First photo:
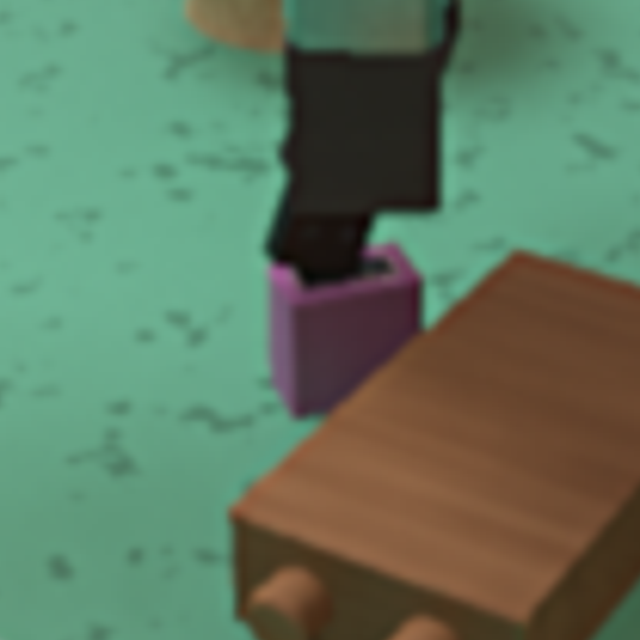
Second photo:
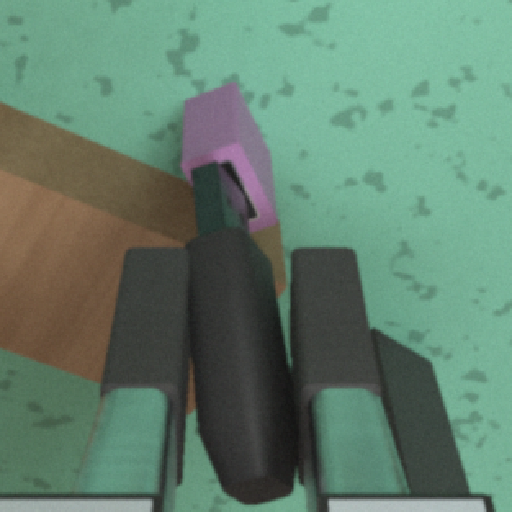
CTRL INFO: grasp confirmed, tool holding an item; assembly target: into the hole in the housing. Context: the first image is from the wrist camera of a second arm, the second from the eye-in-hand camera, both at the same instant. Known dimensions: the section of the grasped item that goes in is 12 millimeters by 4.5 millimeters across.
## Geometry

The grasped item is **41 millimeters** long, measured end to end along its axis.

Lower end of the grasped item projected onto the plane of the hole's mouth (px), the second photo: (217, 172)
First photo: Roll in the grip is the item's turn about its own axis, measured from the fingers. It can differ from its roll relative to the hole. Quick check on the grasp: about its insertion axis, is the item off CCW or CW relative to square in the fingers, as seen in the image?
CCW
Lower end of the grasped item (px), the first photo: (309, 264)
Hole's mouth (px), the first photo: (344, 272)
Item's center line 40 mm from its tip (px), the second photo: (256, 476)
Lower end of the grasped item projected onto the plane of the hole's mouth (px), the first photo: (310, 279)
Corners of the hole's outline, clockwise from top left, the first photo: (291, 271), (384, 254), (398, 273), (304, 290)
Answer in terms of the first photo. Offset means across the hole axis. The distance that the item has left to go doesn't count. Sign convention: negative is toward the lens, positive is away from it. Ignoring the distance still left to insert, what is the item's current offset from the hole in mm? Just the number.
-1.8
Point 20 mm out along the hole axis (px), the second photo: (234, 292)
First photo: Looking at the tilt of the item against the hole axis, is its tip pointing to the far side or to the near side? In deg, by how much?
Near side, 5.3°
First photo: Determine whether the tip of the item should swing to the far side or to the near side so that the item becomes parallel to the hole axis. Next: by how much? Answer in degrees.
Far side, 5.3°
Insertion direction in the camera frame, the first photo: [-0.02, 0.80, 0.60]
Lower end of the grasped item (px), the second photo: (218, 182)
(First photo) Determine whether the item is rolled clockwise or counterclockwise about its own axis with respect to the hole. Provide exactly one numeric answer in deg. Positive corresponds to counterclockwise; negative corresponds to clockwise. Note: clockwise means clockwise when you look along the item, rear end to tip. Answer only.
1.0
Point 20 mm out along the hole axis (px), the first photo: (343, 130)
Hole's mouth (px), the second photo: (230, 193)
